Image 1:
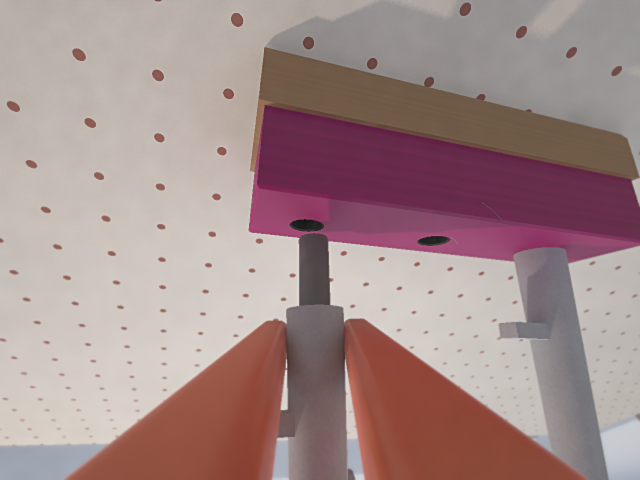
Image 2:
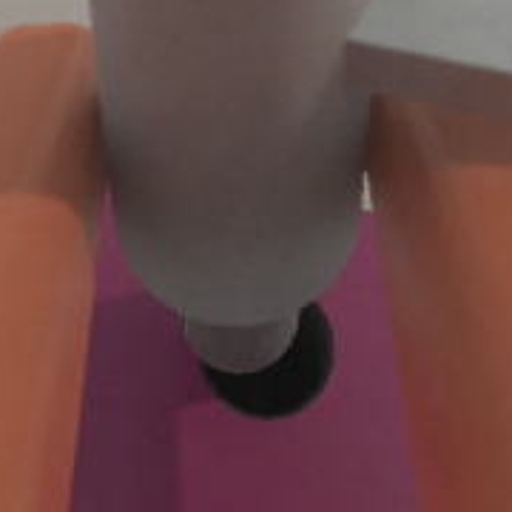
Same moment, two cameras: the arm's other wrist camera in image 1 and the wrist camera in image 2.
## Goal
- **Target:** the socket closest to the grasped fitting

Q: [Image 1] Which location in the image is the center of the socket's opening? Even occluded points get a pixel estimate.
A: (306, 225)
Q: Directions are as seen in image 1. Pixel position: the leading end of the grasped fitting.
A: (313, 238)
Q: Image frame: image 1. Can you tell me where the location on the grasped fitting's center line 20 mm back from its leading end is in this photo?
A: (315, 321)
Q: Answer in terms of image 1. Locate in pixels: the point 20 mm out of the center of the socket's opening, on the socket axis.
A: (303, 308)
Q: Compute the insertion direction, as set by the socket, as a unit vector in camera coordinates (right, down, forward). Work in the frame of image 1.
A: [0.03, -0.95, 0.32]
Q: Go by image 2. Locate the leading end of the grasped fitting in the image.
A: (239, 312)
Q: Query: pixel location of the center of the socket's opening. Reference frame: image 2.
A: (265, 346)
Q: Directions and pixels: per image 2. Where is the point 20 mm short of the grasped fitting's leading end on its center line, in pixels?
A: (237, 173)
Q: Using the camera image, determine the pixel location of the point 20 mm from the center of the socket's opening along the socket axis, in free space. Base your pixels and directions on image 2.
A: (288, 207)
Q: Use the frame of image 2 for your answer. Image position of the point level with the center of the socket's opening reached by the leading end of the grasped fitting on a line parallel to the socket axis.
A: (237, 329)
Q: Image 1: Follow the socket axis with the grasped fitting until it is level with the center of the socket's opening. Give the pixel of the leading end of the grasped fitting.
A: (313, 227)
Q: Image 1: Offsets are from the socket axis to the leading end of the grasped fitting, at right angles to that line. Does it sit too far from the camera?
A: Yes.
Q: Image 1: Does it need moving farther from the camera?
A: No.
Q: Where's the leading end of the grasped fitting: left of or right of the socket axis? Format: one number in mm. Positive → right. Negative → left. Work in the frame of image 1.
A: 1.8
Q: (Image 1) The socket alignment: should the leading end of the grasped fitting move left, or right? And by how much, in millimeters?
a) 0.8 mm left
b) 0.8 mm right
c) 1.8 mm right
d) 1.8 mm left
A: d
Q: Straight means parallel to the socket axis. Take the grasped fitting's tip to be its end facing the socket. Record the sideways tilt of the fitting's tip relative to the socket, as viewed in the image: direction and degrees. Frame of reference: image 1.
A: Left, 3°
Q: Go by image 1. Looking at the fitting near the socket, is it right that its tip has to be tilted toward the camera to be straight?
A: Yes
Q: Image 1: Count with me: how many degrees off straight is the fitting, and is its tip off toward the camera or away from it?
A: 2 degrees, away from the camera.
